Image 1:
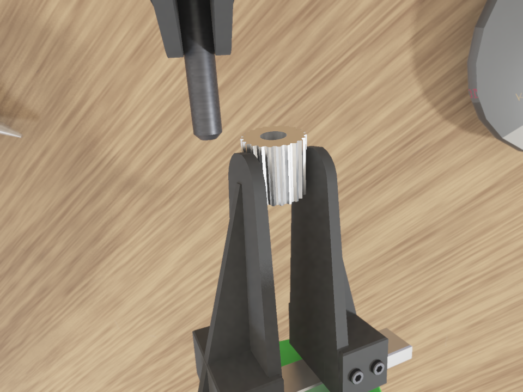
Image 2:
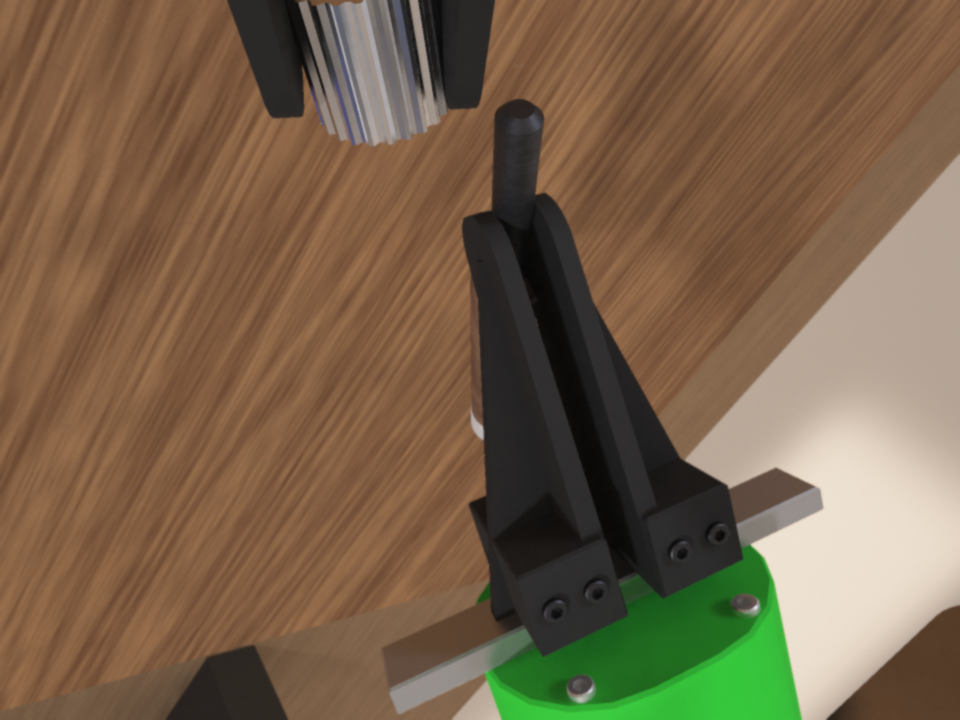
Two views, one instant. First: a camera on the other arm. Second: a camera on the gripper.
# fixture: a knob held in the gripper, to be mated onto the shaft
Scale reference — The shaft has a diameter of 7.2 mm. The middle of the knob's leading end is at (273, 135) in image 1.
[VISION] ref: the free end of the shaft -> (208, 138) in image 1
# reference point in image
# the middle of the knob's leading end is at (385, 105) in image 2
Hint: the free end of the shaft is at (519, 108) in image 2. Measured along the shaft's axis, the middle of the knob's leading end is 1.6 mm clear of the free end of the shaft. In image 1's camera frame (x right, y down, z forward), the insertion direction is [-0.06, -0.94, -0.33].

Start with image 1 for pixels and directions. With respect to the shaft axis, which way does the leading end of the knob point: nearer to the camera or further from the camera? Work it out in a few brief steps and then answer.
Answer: Leading end at (273, 135)
10 mm back along its center line: (275, 168)
If it were straight, that would be at (274, 170)
The difference has a component of 1.5 px further from the camera
At about 0.95 px/mm, that's 1.5 / 0.95 = 1.6 mm
Its rear end leans asin(1.6 / 10) = 9° that way, so its leading end points nearer to the camera
Answer: Nearer
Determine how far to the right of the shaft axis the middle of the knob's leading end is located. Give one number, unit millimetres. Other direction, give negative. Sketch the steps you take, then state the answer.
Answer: Leading end at (273, 135), shaft at (208, 138)
Gap along the axis ≈ 1.6 mm
Pushed straight on, it lands at (273, 129)
Its miss has a component of 64.8 px to the right
Scale that way ≈ 3.79 px/mm
Offset = 64.8 / 3.79 = 17.1 mm
Answer: +17.1
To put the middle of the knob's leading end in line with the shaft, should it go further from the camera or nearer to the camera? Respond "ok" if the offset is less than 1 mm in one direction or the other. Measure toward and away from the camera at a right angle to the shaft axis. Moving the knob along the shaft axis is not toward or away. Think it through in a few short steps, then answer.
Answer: Image 1: leading end at (273, 135), shaft at (208, 138)
Image 2: leading end at (385, 105), shaft at (519, 108)
Let g be the gap along the axis, d the offset away from image 1's camera, and s the offset to the right in image 1
s ≈ 17.1 mm
In image 1 it looks 0.6 mm out along the axis: 0.99 g - 0.16 d + 0.02 s = 0.6
In image 2 it looks -0.7 mm out along the axis: 0.78 g + 0.52 d - 0.35 s = -0.7
Solving: g = 1.5 mm, d = 7.9 mm
Answer: Nearer
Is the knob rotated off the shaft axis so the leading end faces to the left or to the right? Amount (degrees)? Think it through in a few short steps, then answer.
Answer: Leading end at (273, 135)
10 mm back along its center line: (275, 168)
If it were straight, that would be at (274, 170)
The difference has a component of 0.7 px to the right
At about 3.45 px/mm, that's 0.7 / 3.45 = 0.2 mm
Its rear end leans asin(0.2 / 10) = 1° that way, so its leading end points to the left
Answer: 1° left
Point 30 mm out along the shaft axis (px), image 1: (220, 244)
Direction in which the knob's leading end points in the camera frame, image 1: [-0.07, -0.88, -0.48]
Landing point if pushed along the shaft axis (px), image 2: (387, 115)
